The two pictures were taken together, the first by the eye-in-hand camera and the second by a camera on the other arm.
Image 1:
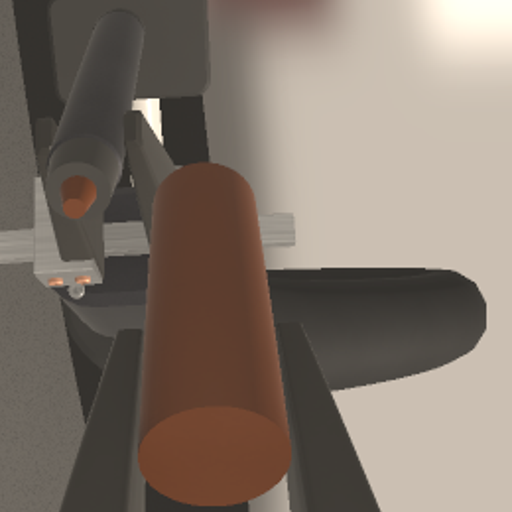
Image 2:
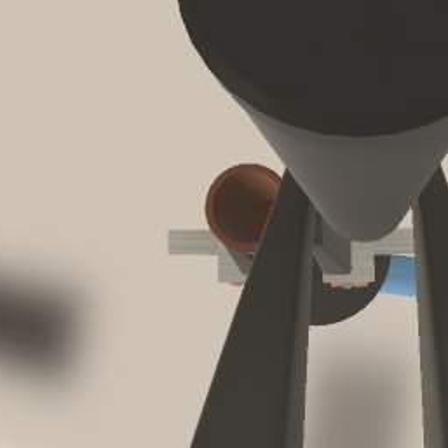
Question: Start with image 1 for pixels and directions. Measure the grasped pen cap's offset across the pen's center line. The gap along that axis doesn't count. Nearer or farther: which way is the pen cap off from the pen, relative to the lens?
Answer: Nearer
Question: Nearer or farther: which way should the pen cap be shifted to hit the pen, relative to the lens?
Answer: Farther
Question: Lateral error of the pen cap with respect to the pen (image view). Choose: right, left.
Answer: Right
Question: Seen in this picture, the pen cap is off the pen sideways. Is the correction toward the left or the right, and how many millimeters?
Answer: Toward the left, 23.0 mm
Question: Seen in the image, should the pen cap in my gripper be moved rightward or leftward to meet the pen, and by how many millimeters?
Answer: Leftward, 23.0 mm
